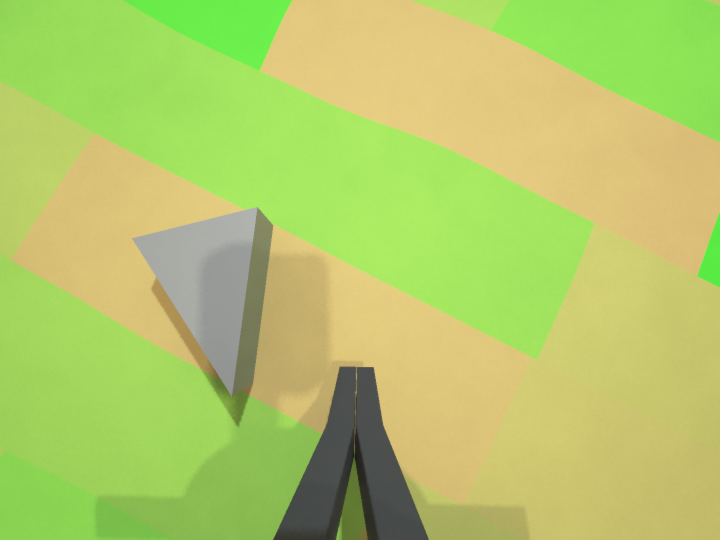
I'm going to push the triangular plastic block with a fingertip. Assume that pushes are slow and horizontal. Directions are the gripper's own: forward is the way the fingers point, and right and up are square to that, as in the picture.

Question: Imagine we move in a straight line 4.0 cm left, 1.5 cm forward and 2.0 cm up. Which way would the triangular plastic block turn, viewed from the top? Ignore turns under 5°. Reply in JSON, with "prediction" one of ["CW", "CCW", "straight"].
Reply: {"prediction": "CW"}

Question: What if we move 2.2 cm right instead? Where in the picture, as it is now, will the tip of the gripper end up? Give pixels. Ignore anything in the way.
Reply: [428, 386]

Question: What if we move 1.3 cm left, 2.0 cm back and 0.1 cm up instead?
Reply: [305, 441]
